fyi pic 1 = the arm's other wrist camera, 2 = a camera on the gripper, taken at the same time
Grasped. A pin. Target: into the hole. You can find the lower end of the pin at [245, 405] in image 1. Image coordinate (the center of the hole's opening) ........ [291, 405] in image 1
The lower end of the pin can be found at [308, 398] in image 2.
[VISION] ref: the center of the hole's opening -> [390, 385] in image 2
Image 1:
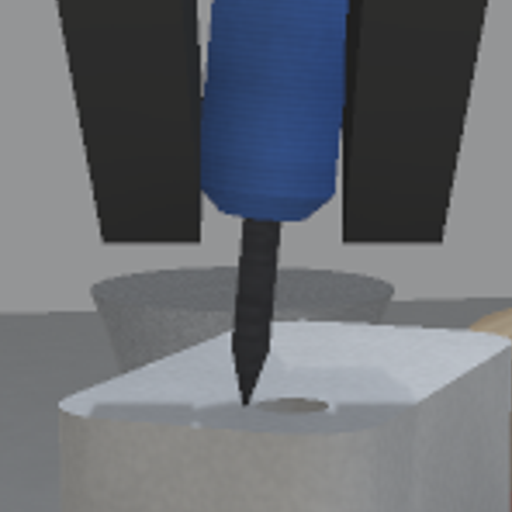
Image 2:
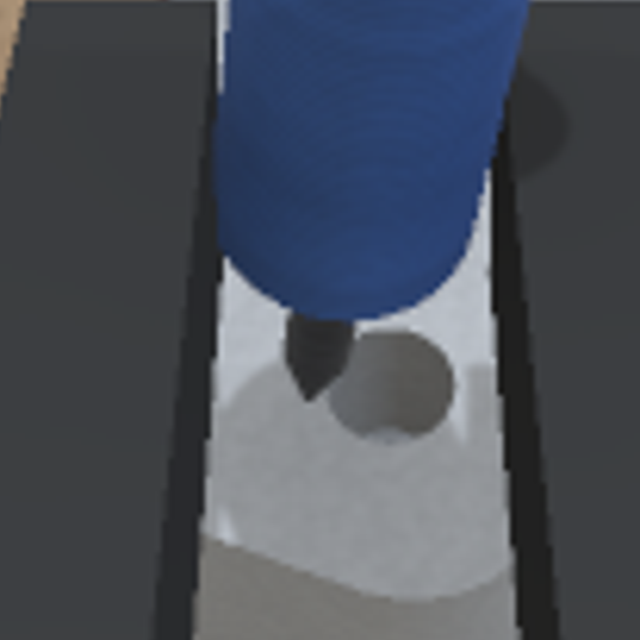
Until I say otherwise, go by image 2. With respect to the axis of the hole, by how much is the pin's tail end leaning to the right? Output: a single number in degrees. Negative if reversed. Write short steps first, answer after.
Tip at [308, 398]
20 mm back along its center line: [348, 166]
If it were straight, that would be at [302, 168]
The difference has a component of 47.0 px to the right
At about 25.33 px/mm, that's 47.0 / 25.33 = 1.9 mm
Its tail end leans asin(1.9 / 20) = 5° that way, so its tip points to the left
Final answer: 5
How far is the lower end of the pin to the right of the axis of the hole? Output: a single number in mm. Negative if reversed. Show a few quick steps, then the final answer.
Tip at [308, 398], hole at [390, 385]
Gap along the axis ≈ 0.2 mm
Pushed straight in, it lands at [308, 400]
Its miss has a component of 81.6 px to the left
Scale that way ≈ 22.12 px/mm
Offset = 81.6 / 22.12 = 3.7 mm
Final answer: -3.7
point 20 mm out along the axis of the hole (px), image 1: [292, 152]
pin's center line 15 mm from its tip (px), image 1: [262, 216]
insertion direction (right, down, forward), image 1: [0.00, 0.99, 0.13]
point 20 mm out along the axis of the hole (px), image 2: [395, 154]
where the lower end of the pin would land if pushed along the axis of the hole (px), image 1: [245, 407]
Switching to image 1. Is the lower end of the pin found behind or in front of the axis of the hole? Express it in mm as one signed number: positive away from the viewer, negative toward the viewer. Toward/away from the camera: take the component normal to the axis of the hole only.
-0.7
